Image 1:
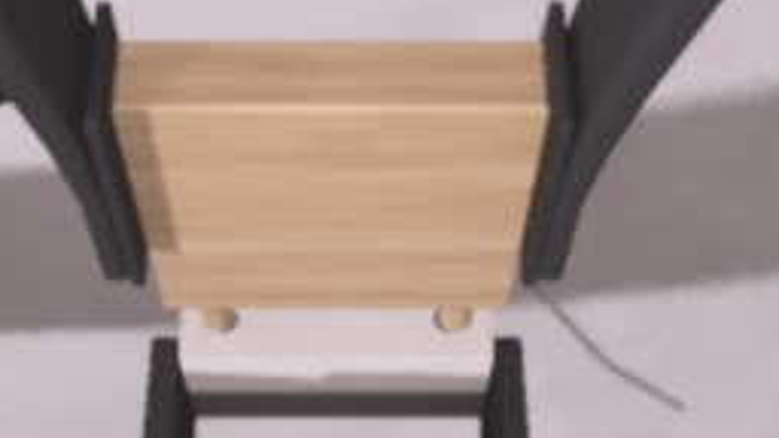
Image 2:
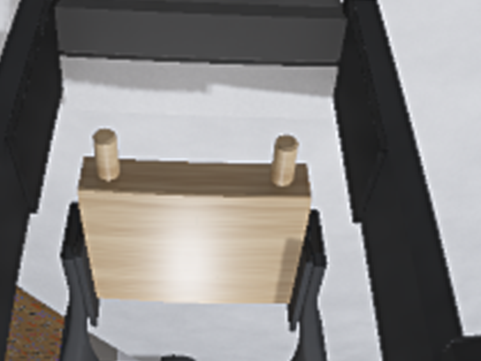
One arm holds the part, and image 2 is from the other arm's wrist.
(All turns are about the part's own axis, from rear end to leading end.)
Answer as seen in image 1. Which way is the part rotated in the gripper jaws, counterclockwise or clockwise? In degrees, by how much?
0 degrees
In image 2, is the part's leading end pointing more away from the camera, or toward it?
Toward
